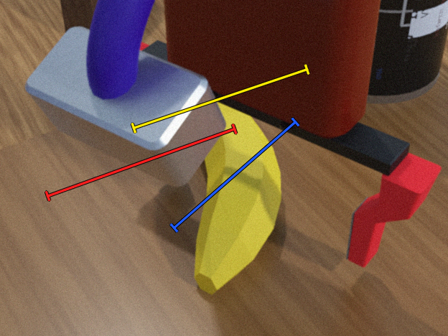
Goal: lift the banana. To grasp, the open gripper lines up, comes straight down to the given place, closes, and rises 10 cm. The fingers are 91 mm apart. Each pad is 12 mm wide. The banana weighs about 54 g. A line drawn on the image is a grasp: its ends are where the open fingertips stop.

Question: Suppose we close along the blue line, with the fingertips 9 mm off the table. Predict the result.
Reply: It's held firmly, and lifts cleanly.
